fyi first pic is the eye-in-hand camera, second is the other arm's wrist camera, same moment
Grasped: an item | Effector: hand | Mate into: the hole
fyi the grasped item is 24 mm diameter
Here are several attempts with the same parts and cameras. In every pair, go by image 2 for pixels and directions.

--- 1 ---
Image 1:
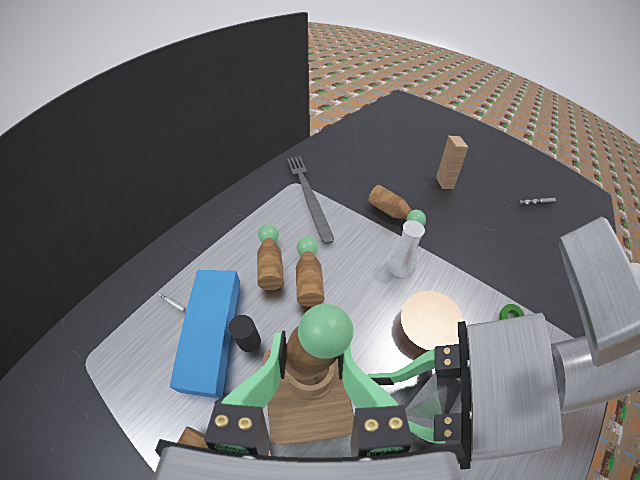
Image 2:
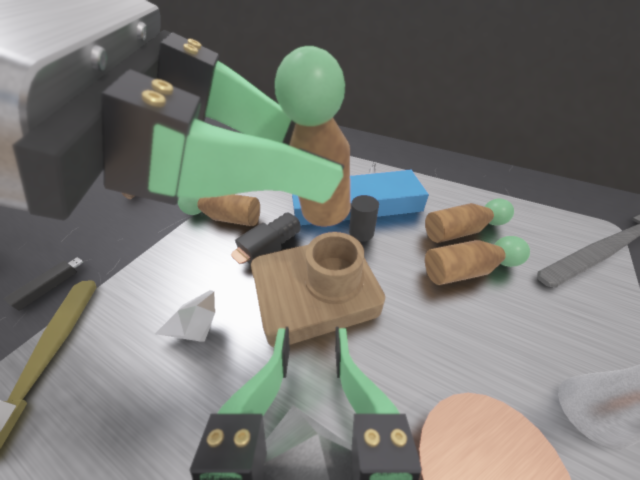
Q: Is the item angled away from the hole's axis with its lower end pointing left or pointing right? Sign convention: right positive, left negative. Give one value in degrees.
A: 4
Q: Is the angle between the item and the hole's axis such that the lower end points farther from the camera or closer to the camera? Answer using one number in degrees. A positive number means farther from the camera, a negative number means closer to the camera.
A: 13
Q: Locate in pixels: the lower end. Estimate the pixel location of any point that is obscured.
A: [325, 206]
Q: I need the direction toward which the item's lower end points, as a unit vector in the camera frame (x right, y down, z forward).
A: [0.10, 0.53, 0.84]
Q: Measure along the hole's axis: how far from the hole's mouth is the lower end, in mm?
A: 31.5 mm

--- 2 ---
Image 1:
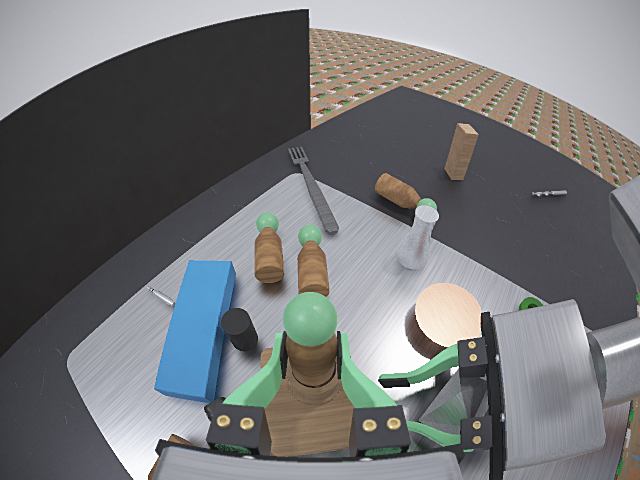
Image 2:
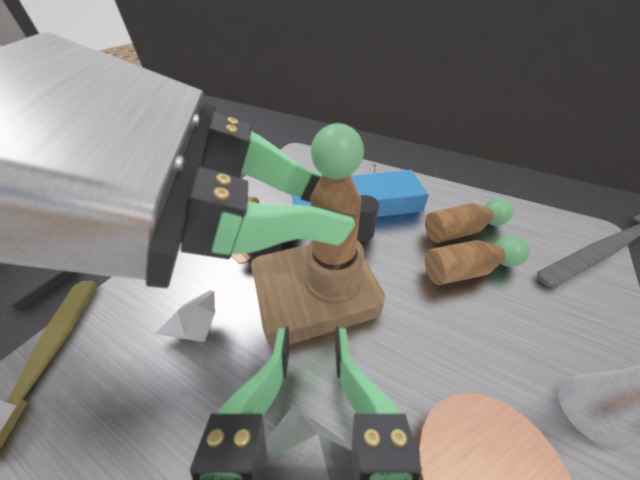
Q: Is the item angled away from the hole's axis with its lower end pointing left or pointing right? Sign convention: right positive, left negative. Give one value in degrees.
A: 0
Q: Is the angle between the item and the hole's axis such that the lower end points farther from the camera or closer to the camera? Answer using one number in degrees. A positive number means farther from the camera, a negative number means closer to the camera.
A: 0
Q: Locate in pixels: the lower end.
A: [334, 248]
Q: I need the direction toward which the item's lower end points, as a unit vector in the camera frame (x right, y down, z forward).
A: [0.02, 0.70, 0.72]
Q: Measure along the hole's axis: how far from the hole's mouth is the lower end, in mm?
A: 2.6 mm
